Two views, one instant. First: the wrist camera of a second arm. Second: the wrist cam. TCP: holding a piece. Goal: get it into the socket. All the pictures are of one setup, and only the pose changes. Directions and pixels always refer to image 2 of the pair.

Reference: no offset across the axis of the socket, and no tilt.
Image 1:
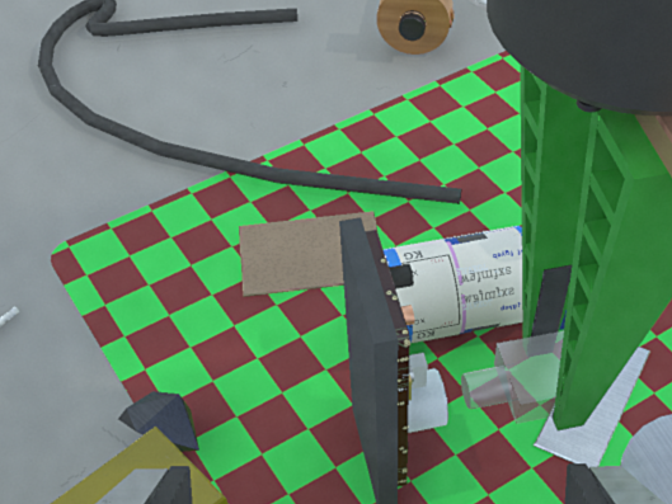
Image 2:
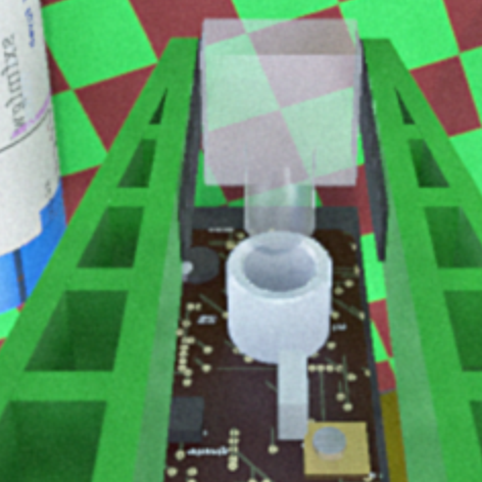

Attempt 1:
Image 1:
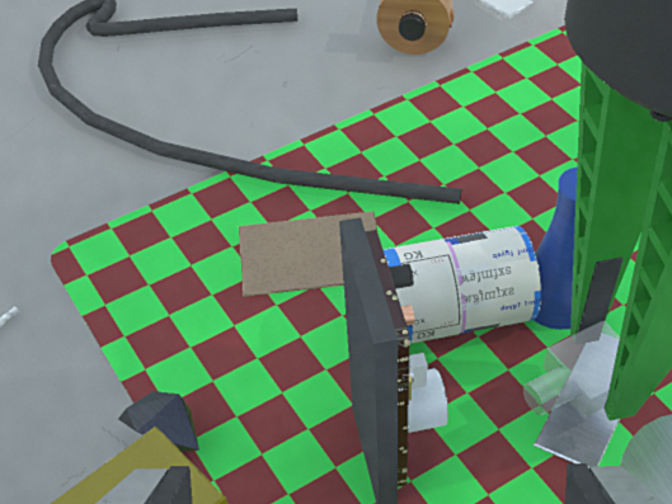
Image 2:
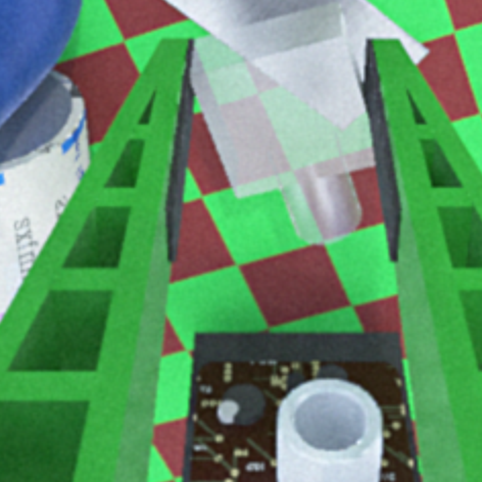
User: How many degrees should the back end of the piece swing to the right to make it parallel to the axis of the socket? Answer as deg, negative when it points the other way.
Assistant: 17

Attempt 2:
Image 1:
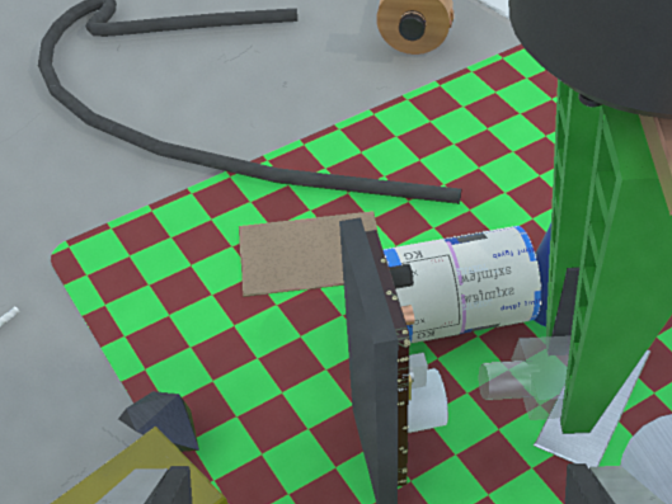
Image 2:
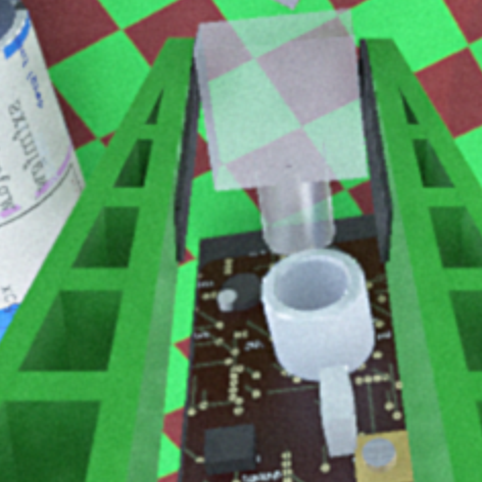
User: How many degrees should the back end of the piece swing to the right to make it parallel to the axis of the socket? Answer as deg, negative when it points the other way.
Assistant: -5
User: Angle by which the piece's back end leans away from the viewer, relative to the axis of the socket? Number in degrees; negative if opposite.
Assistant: 7

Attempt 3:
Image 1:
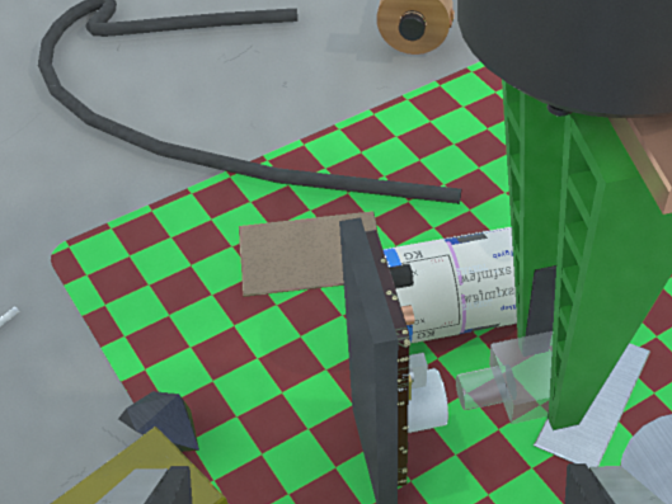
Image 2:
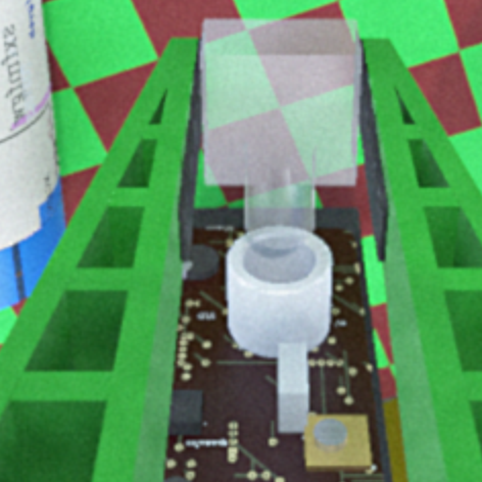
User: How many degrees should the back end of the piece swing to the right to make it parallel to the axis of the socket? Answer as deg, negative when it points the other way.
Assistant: 0
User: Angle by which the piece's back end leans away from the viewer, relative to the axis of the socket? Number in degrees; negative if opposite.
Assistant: -2
